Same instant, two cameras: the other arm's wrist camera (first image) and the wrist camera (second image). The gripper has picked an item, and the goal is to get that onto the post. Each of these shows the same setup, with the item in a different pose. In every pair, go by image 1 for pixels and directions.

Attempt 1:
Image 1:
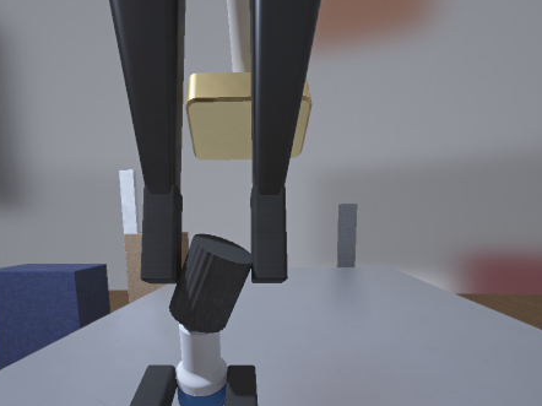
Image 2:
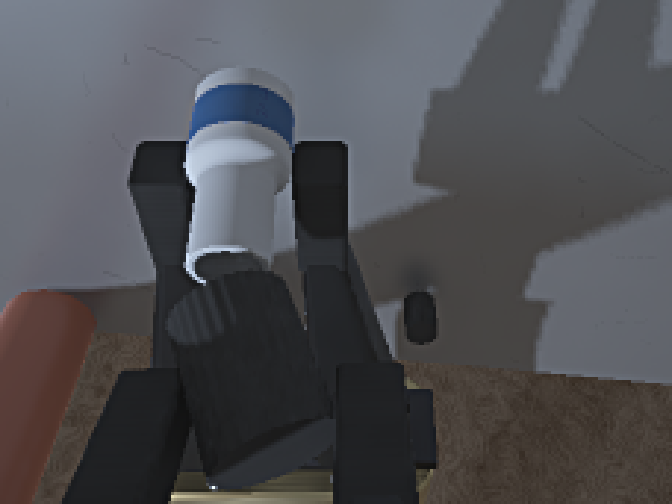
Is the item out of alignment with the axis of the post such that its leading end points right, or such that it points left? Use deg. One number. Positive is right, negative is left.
-21.2
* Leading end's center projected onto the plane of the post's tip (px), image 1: (199, 327)
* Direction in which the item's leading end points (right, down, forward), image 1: [-0.37, 0.86, 0.34]

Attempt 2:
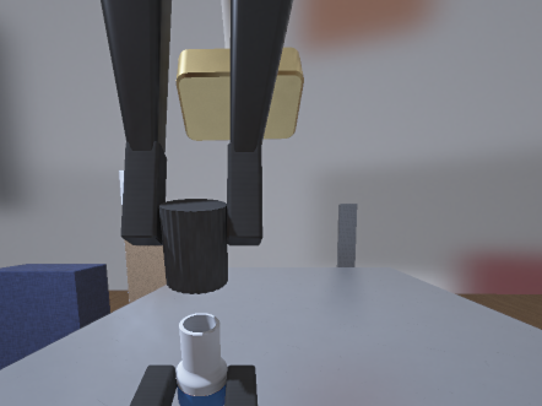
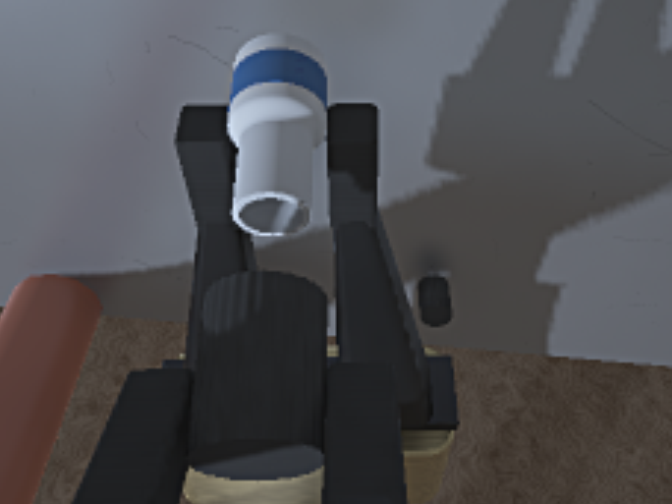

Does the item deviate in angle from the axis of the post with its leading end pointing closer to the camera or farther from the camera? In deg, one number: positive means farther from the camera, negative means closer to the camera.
0.0

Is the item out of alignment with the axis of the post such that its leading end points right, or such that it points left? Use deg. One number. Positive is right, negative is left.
0.0
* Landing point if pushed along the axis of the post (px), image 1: (199, 323)
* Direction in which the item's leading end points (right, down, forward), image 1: [-0.01, 0.92, 0.39]

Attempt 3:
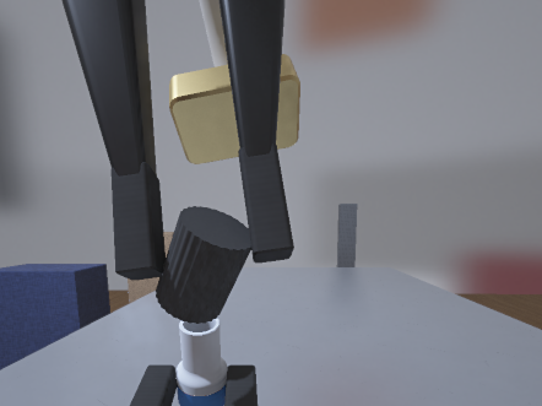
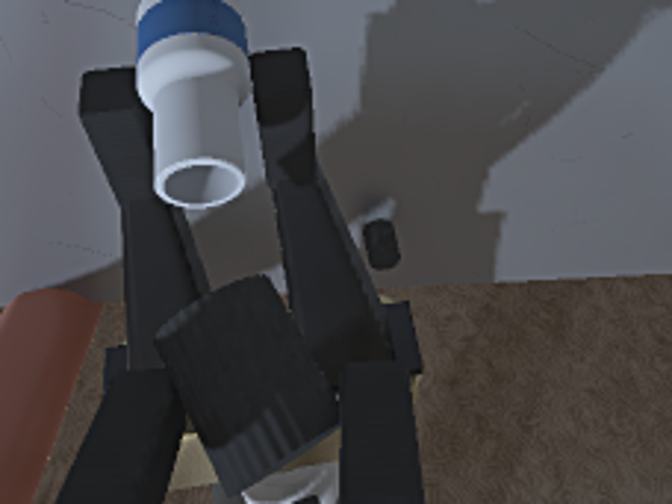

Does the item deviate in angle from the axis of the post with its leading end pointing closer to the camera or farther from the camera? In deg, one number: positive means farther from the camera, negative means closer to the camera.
13.9

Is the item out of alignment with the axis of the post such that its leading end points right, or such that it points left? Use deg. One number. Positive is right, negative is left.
-19.5
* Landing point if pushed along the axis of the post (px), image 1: (192, 343)
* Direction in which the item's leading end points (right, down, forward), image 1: [-0.38, 0.77, 0.51]

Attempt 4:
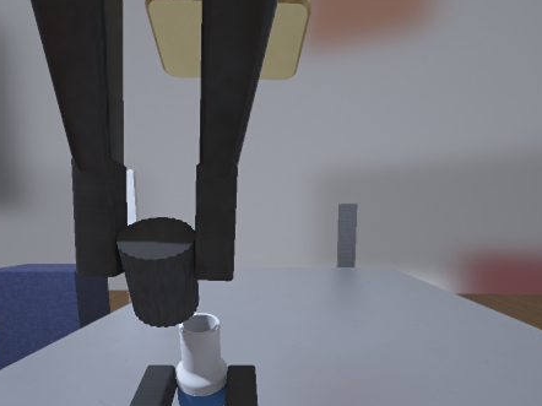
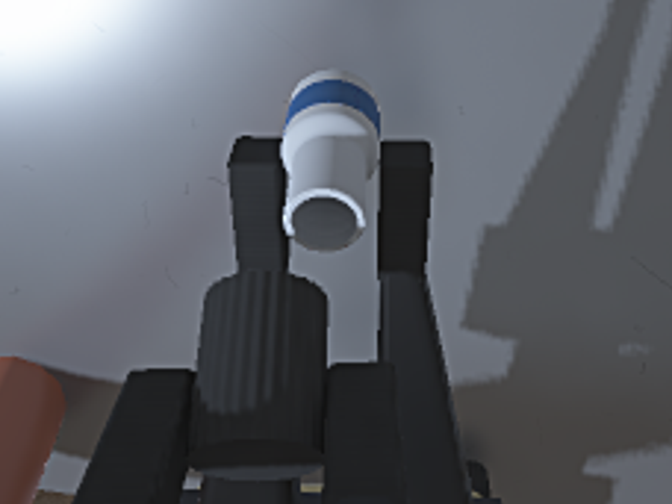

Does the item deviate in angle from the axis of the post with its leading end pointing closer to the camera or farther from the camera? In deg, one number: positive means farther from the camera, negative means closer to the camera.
17.2
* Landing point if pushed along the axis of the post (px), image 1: (170, 334)
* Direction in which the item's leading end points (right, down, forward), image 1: [-0.06, 0.77, 0.64]

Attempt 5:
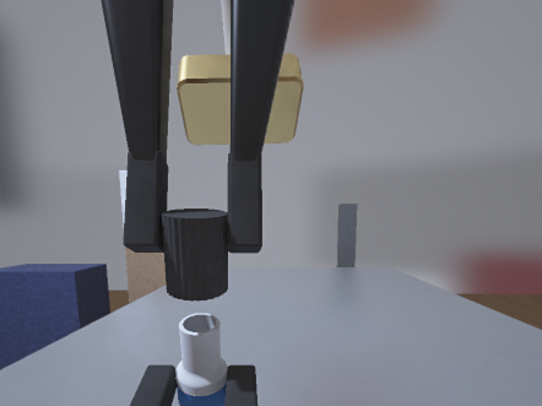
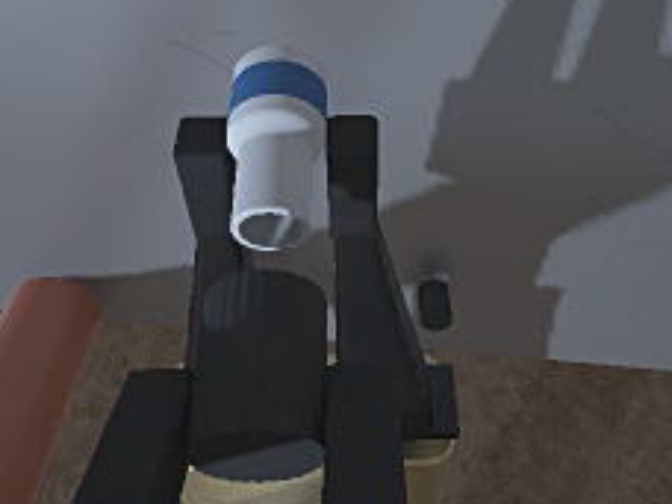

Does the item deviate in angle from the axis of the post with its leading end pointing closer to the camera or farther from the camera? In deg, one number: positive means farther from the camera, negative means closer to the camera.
-3.6

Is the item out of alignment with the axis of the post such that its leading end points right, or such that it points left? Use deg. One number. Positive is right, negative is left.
-1.1
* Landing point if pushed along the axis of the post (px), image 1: (199, 323)
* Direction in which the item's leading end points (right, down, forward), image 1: [-0.02, 0.94, 0.33]
